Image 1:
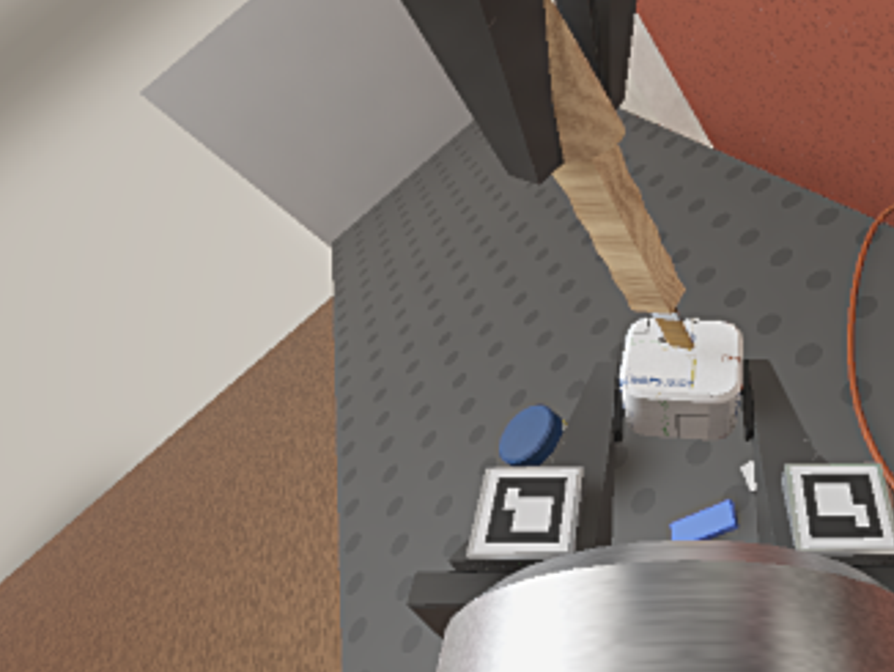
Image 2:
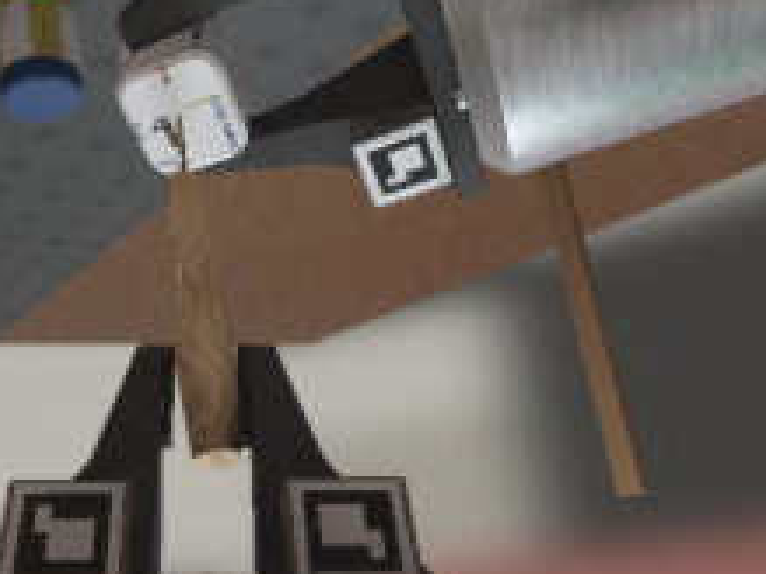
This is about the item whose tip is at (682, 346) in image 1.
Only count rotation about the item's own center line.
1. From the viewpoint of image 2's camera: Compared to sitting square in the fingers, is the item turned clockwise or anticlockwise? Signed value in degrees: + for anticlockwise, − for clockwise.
-1
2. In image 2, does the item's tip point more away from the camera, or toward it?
Away
